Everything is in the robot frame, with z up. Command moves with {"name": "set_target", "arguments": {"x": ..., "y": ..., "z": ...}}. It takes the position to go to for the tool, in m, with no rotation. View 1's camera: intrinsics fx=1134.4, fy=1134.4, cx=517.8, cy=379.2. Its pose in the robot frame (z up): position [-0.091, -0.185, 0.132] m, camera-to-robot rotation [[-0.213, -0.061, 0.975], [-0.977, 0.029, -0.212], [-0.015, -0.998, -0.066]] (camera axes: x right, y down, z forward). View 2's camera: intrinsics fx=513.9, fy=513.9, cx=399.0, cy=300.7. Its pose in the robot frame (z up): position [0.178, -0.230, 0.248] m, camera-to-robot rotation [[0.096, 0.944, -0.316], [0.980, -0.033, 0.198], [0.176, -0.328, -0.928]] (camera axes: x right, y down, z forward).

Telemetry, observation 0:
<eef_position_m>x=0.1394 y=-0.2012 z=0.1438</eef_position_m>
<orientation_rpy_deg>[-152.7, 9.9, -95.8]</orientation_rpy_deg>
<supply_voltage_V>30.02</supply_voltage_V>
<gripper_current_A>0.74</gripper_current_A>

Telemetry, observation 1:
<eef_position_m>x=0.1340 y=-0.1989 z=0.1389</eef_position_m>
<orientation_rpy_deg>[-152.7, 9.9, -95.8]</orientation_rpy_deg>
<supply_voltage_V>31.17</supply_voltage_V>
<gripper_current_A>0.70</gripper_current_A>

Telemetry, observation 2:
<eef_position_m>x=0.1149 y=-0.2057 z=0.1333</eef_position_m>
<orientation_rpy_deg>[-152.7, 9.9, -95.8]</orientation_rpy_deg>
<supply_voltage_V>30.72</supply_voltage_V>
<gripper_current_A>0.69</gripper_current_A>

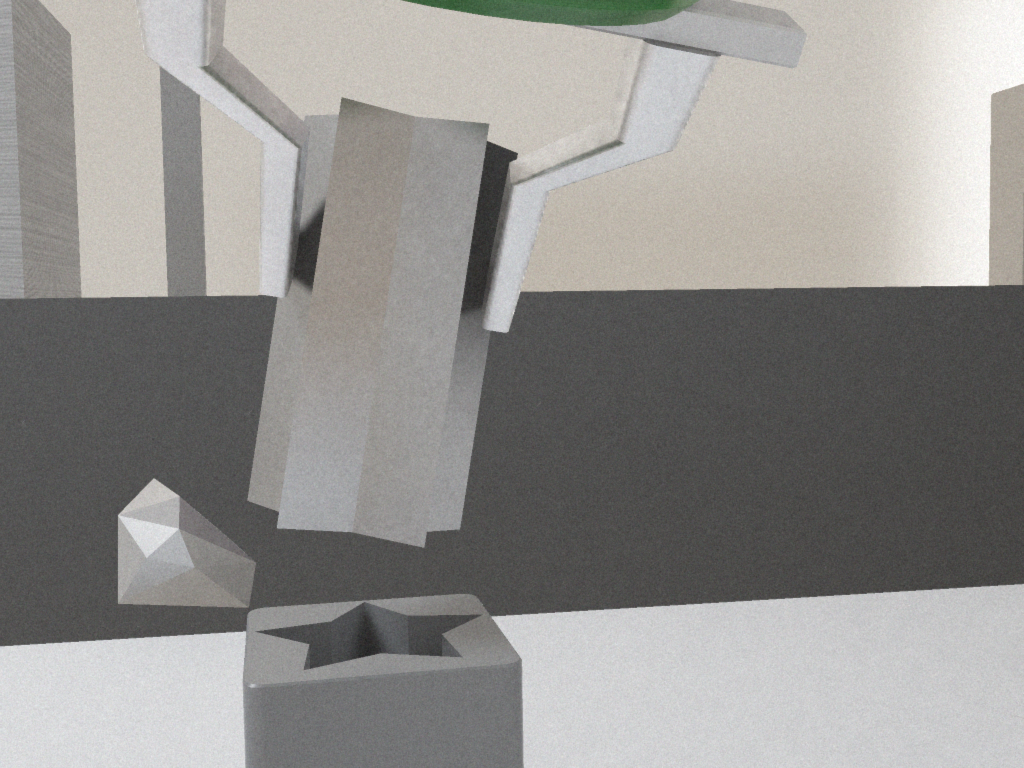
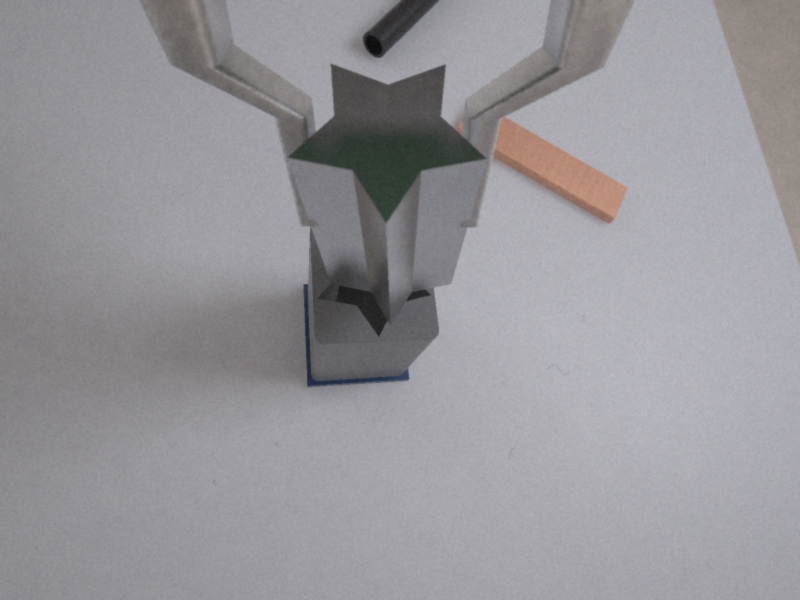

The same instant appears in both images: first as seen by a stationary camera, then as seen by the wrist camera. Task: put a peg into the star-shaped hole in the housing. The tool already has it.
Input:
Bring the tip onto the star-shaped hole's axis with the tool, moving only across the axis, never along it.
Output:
{"name": "set_target", "arguments": {"x": 0.1119, "y": -0.2086, "z": 0.1333}}

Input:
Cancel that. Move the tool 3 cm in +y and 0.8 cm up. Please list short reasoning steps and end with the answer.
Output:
Now at x=0.1149 y=-0.2057 z=0.1333
Move by x=0.0000 y=0.0300 z=0.0080
x: 0.1149 + 0.0000 = 0.1149
y: -0.2057 + 0.0300 = -0.1757
z: 0.1333 + 0.0080 = 0.1413
Answer: {"name": "set_target", "arguments": {"x": 0.1149, "y": -0.1757, "z": 0.1413}}

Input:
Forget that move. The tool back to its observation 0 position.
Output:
{"name": "set_target", "arguments": {"x": 0.1394, "y": -0.2012, "z": 0.1438}}
